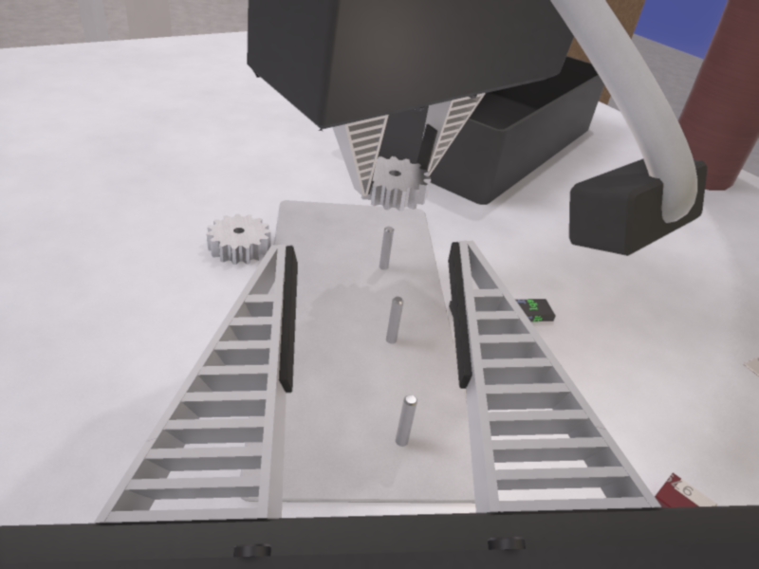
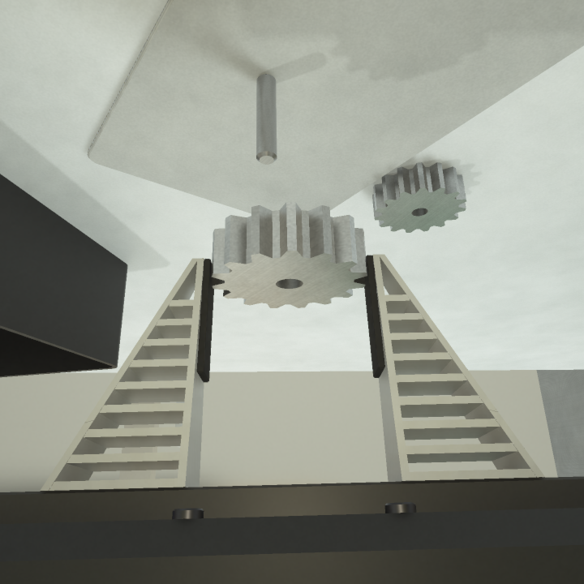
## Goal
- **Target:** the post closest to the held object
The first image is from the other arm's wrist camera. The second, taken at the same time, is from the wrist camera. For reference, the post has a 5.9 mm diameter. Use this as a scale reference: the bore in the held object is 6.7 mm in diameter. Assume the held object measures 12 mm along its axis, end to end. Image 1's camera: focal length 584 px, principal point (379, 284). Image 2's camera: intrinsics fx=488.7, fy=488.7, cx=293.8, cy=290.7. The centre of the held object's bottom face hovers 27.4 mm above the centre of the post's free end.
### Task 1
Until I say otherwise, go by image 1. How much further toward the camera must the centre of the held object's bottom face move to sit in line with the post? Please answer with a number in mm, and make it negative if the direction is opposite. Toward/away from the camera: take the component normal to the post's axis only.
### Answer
-6.9
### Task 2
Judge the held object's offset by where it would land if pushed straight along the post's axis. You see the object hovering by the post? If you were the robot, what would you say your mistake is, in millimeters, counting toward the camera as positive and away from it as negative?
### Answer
+6.9 mm
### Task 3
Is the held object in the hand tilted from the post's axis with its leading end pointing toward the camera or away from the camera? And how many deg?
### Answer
0°
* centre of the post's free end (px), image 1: (389, 228)
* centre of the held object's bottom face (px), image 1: (392, 192)
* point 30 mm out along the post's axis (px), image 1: (395, 182)
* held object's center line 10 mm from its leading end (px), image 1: (394, 175)
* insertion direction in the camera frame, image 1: [-0.11, 0.78, 0.62]
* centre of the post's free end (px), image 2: (266, 160)
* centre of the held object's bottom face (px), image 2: (288, 241)
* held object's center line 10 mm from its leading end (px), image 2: (289, 277)
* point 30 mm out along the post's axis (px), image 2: (267, 257)
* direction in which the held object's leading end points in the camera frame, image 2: [-0.02, -0.94, 0.35]
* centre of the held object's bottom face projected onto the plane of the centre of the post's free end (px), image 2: (286, 150)
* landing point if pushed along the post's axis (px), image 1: (386, 234)
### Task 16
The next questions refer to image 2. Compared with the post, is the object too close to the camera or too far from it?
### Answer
Too close
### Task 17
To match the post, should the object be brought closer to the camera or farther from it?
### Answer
Farther
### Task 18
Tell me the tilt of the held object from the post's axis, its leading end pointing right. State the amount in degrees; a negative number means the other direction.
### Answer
0
